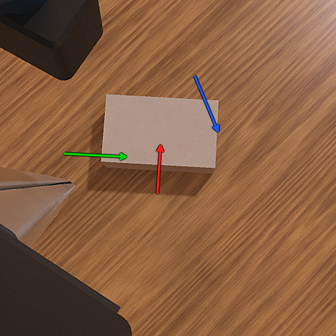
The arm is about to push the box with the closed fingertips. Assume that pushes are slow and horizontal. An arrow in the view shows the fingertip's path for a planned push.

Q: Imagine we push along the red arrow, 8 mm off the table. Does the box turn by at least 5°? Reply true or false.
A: false

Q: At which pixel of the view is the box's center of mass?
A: [161, 134]

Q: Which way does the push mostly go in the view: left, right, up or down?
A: up

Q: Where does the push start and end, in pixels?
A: From [157, 192] to [160, 145]
